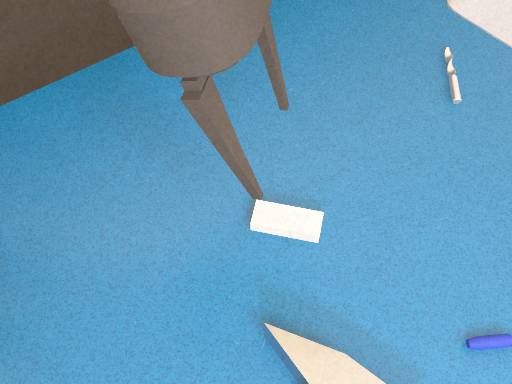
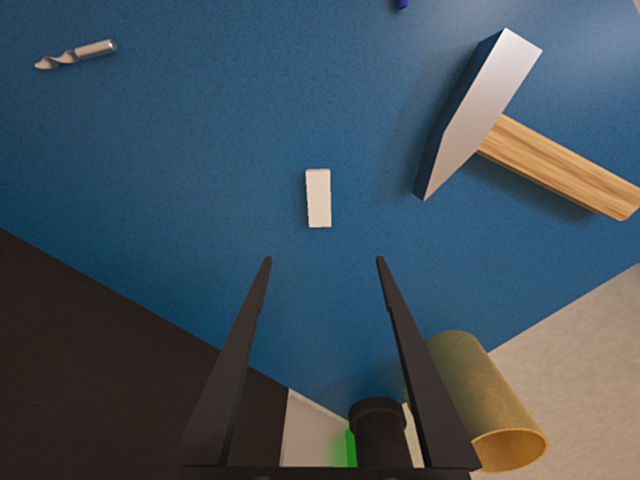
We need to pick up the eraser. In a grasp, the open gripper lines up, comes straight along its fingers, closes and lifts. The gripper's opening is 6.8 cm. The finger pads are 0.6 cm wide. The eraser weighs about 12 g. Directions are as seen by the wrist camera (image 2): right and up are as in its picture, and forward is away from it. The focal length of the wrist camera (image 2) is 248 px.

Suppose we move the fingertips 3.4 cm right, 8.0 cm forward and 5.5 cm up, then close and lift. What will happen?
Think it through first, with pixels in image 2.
Open fingertips: (323, 196) and (392, 196)
Their height above the table: 0.8 cm
Way in: a finger hits the eraser at (322, 201).
Answer: A finger hits the eraser on the way in.
